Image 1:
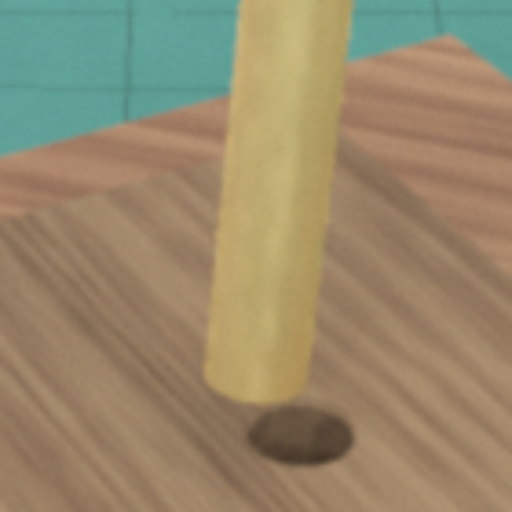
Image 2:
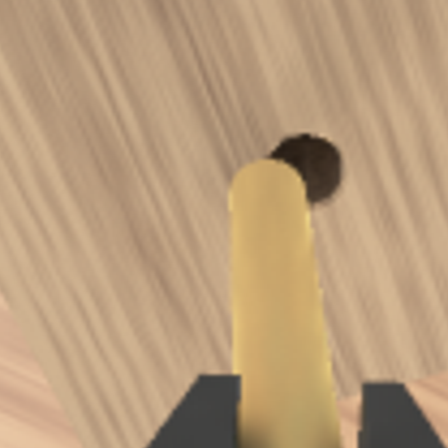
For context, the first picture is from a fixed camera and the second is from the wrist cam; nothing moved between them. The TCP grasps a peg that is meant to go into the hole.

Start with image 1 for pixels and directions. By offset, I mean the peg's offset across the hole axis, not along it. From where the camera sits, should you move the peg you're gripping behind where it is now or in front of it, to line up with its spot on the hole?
Behind

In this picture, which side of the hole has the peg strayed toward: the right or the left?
It has strayed toward the left.

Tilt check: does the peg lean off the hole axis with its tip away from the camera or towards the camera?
Towards

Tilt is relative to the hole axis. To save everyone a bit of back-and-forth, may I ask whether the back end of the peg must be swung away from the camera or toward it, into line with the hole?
Toward
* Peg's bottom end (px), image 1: (256, 375)
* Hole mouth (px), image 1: (301, 431)
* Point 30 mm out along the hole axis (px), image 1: (315, 159)
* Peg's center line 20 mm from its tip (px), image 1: (276, 187)
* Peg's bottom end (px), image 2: (267, 195)
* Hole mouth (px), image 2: (305, 172)
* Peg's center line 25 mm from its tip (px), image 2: (275, 288)
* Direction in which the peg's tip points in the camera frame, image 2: [-0.06, -0.52, 0.85]
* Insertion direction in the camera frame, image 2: [0.01, -0.56, 0.83]
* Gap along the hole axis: 7.0 mm
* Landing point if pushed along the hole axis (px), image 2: (269, 171)
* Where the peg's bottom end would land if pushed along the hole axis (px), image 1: (253, 435)
